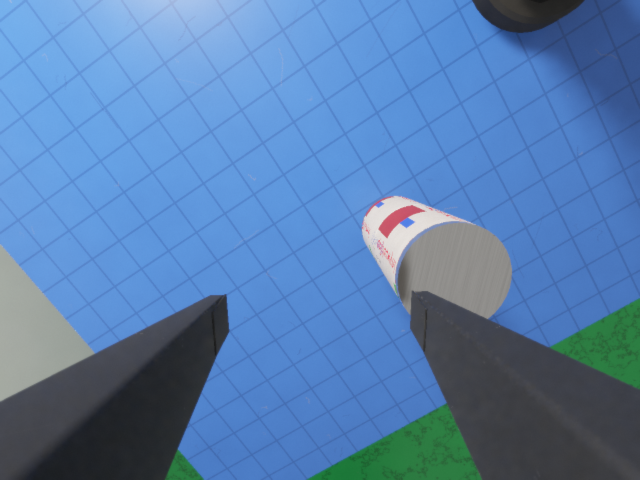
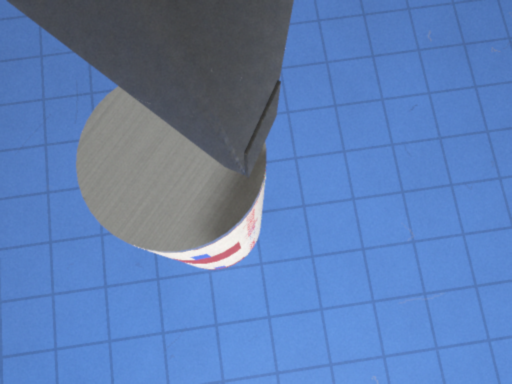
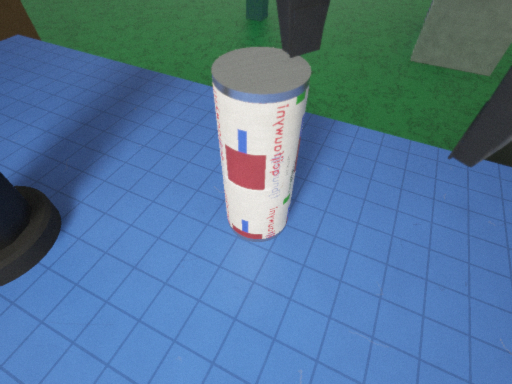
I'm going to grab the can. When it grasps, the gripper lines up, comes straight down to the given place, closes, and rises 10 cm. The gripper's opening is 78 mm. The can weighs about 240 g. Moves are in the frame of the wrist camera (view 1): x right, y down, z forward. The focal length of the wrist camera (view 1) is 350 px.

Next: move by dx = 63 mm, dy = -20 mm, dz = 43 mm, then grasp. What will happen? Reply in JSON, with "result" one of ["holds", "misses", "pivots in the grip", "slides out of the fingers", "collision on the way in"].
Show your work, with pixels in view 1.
Open fingertips: [362, 261] and [504, 258]
Their height above the table: 103 mm
Way in: clear.
The fingers overlap it by 31 mm from their tips.
Width at the pads: 52 mm
Once gripped, the pads press on it head-on.
Weight: about 240 g
Center of mass: [414, 245], 1 mm horizontally from the middle of where it's gripped
The pads can hold that.
Answer: {"result": "holds"}

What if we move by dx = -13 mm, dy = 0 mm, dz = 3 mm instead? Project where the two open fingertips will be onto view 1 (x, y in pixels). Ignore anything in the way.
[199, 311] and [379, 308]

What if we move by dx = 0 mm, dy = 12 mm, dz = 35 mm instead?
[245, 321] and [393, 319]
